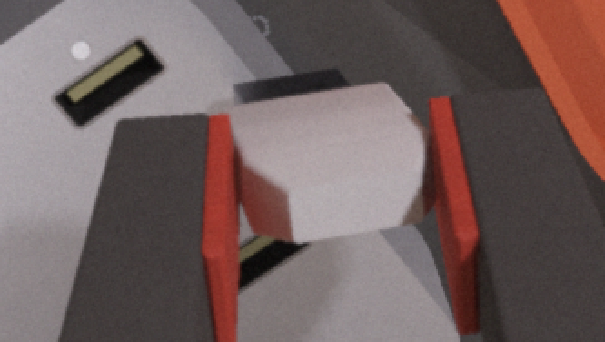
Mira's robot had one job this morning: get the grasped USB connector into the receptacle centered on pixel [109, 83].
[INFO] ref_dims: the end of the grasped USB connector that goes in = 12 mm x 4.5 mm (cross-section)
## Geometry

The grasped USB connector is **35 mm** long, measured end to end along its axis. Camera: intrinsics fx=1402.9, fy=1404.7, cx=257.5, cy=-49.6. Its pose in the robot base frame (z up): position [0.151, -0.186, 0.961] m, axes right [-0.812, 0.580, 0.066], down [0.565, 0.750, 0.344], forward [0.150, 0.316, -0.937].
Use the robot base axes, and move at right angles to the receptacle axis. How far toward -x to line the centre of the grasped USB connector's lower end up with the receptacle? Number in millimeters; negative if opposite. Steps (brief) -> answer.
Move to the right ≈ -19.8 mm, along [-0.84, 0.55, 0.00]
Move away from the viewer ≈ -0.9 mm, along [0.55, 0.84, 0.00]
x: -19.8 × -0.84 + -0.9 × 0.55 = 16.1 mm
Answer: -16.1
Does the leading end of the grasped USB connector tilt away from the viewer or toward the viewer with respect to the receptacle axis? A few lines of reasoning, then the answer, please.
Leading end at (287, 94)
30 mm back along its center line: (345, 187)
If it were straight, that would be at (315, 239)
The difference has a component of 46.6 px toward the viewer
At about 9.62 px/mm, that's 46.6 / 9.62 = 4.8 mm
Its rear end leans asin(4.8 / 30) = 9° that way, so its leading end points away from the viewer
Answer: Away
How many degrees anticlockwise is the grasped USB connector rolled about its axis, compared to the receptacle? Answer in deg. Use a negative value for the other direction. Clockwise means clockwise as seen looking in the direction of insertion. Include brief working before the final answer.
Across its leading end, its midline runs from (234, 102) to (339, 86)
Matched to the receptacle, that would run from (244, 127) to (329, 61)
So it's rolled about 30° clockwise
Answer: -30
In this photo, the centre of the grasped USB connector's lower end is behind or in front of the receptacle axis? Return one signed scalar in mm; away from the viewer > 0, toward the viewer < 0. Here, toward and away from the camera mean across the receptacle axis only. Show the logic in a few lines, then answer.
Leading end at (287, 94), receptacle at (109, 83)
Gap along the axis ≈ 4.0 mm
Pushed straight in, it lands at (284, 79)
Its miss has a component of 7.3 px away from the viewer
Scale that way ≈ 8.01 px/mm
Offset = 7.3 / 8.01 = 0.9 mm
Answer: +0.9
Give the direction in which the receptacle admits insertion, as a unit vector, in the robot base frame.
[0.00, 0.00, -1.00]
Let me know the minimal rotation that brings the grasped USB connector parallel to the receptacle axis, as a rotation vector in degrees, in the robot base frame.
[-5, 10, 0]
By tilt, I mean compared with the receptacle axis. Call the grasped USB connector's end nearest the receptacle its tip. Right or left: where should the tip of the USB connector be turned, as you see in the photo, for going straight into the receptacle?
right
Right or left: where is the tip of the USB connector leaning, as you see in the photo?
left
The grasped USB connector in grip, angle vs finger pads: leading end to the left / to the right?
Left
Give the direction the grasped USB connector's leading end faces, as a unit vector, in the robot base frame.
[0.17, 0.08, -0.98]
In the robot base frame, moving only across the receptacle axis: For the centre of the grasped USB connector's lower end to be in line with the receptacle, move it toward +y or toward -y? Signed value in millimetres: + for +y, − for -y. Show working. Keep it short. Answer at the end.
Move to the right ≈ -19.8 mm, along [-0.84, 0.55, 0.00]
Move away from the viewer ≈ -0.9 mm, along [0.55, 0.84, 0.00]
y: -19.8 × 0.55 + -0.9 × 0.84 = -11.6 mm
Answer: -11.6
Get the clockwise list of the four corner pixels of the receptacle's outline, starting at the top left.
(53, 97), (139, 37), (165, 68), (79, 127)
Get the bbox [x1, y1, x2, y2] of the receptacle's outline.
[53, 37, 165, 127]
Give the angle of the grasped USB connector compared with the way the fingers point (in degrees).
19
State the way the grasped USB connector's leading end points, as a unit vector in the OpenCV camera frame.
[-0.15, -0.18, 0.97]
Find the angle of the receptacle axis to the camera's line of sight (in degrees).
26
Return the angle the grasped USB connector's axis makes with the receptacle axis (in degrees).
11
